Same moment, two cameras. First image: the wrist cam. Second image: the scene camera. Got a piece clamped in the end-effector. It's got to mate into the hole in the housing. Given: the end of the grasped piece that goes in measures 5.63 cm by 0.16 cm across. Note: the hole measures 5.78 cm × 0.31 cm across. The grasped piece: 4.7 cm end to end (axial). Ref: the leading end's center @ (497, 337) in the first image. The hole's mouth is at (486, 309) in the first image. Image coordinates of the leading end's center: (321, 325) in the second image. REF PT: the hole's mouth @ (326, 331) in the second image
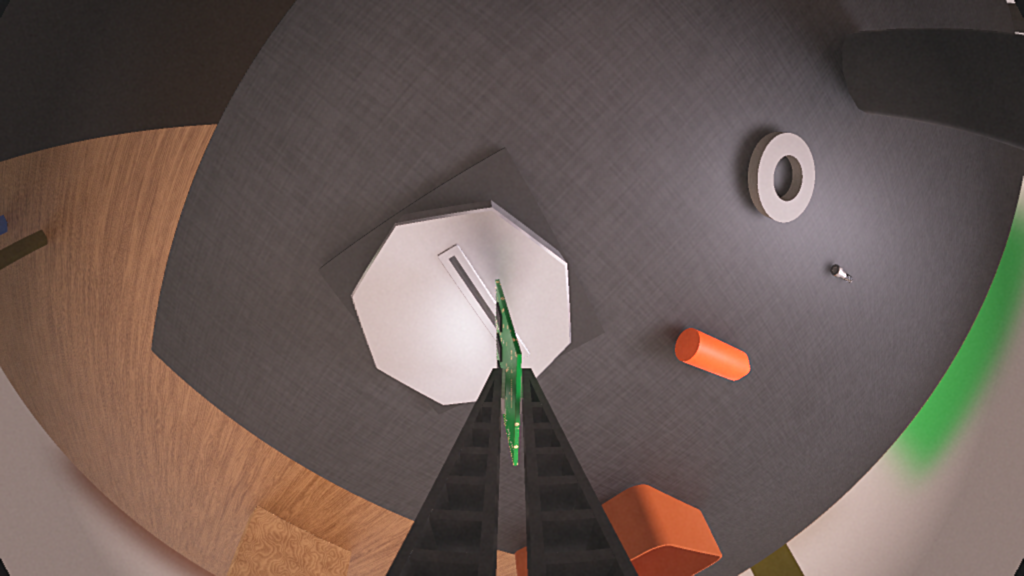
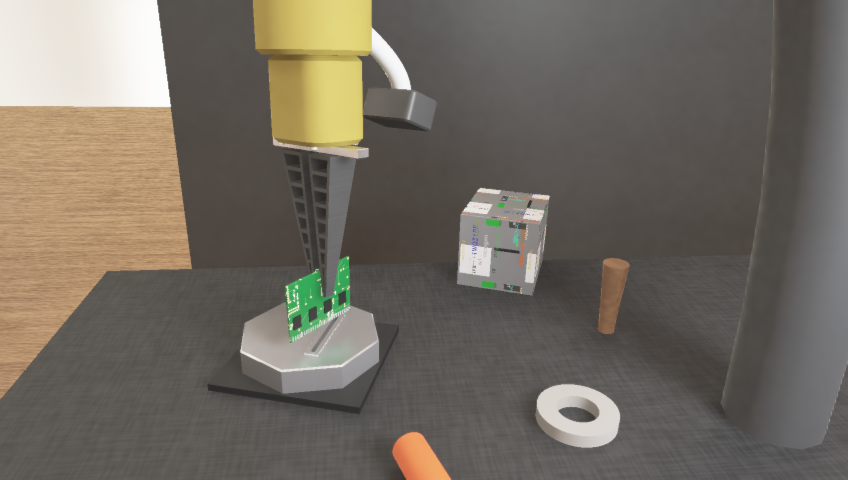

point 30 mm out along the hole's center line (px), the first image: (488, 345)
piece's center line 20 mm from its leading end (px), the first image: (504, 367)
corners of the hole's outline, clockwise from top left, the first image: (448, 258), (454, 255), (520, 353), (514, 356)
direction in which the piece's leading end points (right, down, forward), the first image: [-0.17, -0.47, 0.87]
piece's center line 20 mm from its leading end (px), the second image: (319, 303)
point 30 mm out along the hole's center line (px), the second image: (325, 295)
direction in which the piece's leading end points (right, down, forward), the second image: [-0.04, 0.87, 0.49]
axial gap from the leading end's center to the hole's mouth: 10 mm
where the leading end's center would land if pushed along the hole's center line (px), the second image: (321, 337)
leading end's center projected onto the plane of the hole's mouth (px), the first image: (496, 325)

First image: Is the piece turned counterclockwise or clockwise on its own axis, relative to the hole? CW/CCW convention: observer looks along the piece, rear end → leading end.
clockwise

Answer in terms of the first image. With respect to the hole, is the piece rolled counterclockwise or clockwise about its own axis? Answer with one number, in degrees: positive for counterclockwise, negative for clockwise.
-29.6

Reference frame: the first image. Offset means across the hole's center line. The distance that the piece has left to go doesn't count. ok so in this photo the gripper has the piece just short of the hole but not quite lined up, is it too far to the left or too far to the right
too far to the right

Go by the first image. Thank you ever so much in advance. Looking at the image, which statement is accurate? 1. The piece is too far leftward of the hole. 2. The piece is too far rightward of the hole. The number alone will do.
2

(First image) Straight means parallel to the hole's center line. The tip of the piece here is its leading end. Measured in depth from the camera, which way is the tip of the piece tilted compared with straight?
Toward the camera

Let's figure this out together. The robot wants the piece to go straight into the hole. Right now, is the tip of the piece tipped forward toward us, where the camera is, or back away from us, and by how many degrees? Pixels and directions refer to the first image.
Forward toward us, 4.8 degrees.

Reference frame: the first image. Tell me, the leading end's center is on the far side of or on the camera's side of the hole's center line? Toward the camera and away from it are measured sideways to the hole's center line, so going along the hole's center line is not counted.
far side

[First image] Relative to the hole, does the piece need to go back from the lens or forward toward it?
Forward toward the lens, 8 mm.

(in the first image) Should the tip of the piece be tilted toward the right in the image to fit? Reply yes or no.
yes

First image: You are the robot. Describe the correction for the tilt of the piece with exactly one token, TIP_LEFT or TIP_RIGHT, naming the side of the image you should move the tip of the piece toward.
TIP_RIGHT
